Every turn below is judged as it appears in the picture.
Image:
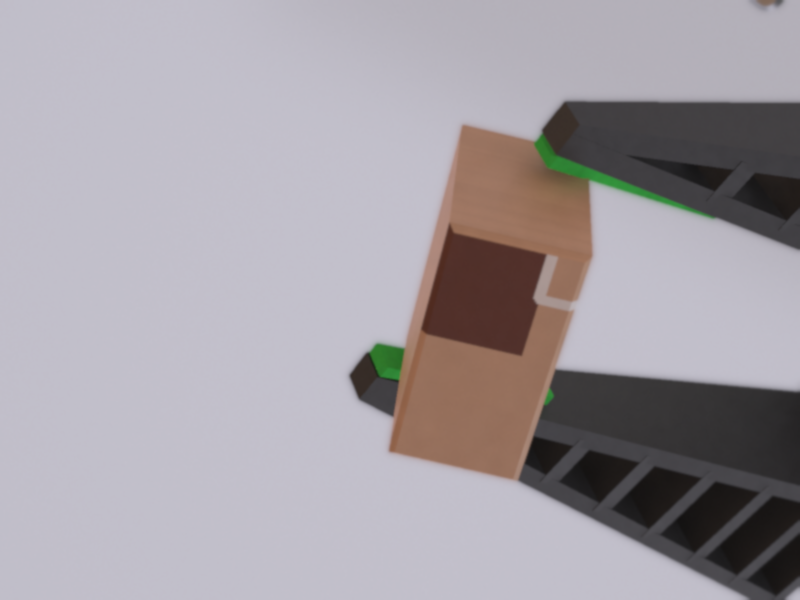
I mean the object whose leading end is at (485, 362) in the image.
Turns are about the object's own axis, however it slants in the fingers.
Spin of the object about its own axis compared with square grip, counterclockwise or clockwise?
Counterclockwise
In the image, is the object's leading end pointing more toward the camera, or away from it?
Toward
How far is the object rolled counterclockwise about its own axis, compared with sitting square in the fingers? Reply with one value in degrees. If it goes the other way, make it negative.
20
